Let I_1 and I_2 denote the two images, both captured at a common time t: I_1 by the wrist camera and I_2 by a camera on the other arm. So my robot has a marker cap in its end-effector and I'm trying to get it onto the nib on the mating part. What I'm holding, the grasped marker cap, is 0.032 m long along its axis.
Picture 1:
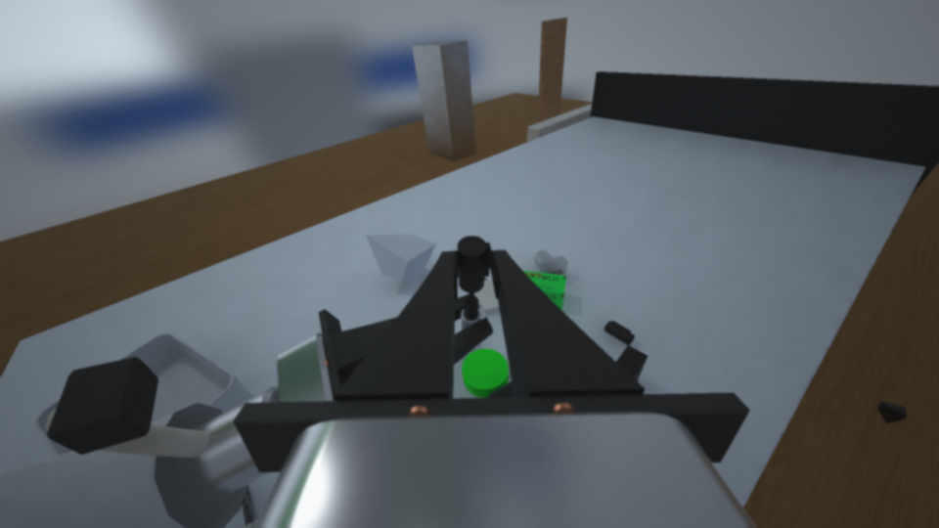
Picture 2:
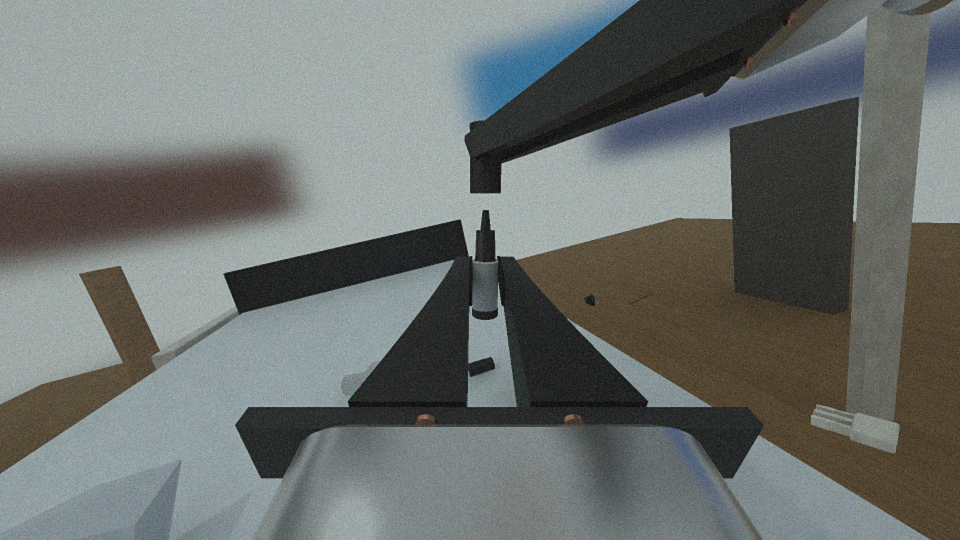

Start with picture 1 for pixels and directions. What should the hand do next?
It's lined up and straight, so guide it straight on.
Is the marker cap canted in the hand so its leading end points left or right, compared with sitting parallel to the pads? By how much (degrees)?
0°
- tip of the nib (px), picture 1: (471, 291)
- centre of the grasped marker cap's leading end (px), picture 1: (471, 283)
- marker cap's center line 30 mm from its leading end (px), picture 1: (471, 247)
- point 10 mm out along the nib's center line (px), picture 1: (471, 281)
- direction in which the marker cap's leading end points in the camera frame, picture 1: [0.01, 0.66, 0.75]
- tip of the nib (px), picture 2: (485, 210)
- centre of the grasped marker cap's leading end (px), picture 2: (485, 193)
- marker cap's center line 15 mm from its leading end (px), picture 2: (485, 161)
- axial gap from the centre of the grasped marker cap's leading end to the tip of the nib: 8.0 mm
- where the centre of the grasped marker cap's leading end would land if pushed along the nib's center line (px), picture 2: (485, 210)
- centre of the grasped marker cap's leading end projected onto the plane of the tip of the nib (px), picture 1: (471, 291)
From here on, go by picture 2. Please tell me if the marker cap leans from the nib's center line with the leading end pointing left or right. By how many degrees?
0°
